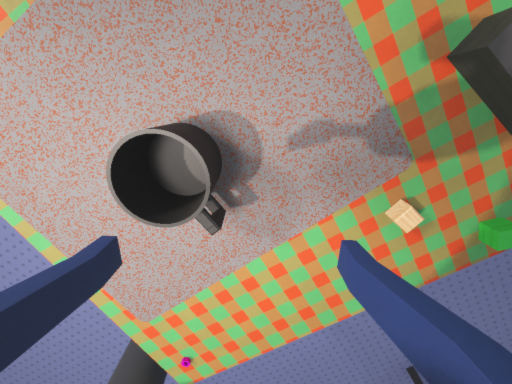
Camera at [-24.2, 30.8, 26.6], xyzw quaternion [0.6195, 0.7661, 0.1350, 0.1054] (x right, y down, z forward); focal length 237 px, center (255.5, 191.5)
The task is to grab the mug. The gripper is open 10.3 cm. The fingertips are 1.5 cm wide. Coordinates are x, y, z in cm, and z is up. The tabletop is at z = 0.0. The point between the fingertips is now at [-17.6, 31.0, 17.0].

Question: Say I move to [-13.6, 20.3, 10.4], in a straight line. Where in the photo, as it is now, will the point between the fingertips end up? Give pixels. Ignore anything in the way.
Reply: [88, 221]

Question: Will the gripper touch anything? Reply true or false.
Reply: false

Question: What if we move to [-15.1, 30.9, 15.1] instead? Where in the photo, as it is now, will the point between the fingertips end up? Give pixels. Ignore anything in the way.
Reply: [223, 269]

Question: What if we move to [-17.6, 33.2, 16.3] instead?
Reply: [273, 251]

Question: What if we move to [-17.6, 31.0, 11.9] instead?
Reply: [237, 208]

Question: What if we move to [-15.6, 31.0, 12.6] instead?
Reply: [231, 239]
